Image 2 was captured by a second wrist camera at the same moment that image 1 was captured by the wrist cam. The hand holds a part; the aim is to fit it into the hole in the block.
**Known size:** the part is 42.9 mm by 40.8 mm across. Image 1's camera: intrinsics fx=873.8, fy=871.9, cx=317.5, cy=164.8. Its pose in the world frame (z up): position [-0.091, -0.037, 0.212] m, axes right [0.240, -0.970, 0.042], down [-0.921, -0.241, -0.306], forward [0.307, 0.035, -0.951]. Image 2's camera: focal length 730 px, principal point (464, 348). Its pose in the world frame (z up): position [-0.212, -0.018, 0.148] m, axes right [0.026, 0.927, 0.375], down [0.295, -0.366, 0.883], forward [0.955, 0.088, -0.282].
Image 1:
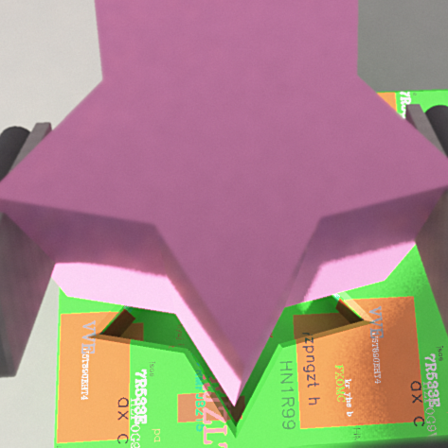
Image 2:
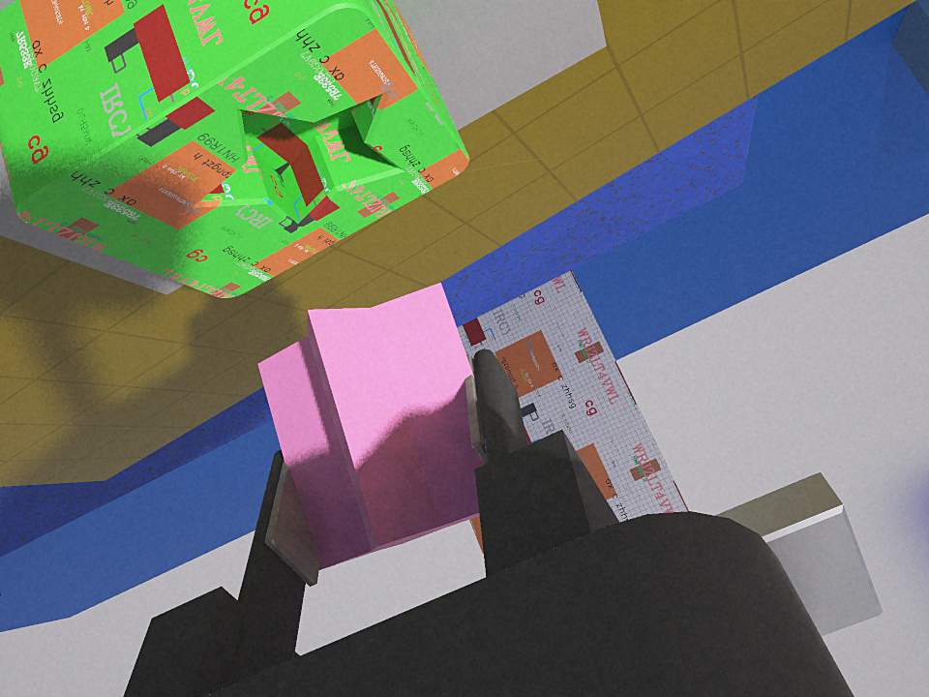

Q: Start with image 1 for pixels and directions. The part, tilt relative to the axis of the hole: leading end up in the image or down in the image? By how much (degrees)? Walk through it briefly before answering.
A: Leading end at (227, 238)
30 mm back along its center line: (231, 165)
If it were straight, that would be at (211, 174)
The difference has a component of 8.9 px up in the image
At about 8.96 px/mm, that's 8.9 / 8.96 = 1.0 mm
Its back end leans asin(1.0 / 30) = 2° that way, so its leading end points down in the image
So: Down, 2°
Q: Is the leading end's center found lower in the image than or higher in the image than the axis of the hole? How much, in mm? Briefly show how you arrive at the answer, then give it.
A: Leading end at (227, 238), hole at (231, 283)
Gap along the axis ≈ 42.2 mm
Pushed straight in, it lands at (240, 290)
Its miss has a component of 6.4 px down in the image
Scale that way ≈ 5.38 px/mm
Offset = 6.4 / 5.38 = 1.2 mm
So: Lower, 1.2 mm
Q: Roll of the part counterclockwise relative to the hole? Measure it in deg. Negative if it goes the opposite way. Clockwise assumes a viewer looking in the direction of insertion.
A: +1
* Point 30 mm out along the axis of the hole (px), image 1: (221, 248)
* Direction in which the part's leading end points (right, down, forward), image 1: [-0.11, 0.34, 0.94]
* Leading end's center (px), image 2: (361, 330)
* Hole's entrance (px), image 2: (307, 166)
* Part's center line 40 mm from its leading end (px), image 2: (419, 514)
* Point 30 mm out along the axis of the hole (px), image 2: (351, 279)
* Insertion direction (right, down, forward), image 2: [-0.38, -0.88, 0.28]
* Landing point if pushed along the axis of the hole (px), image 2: (299, 167)
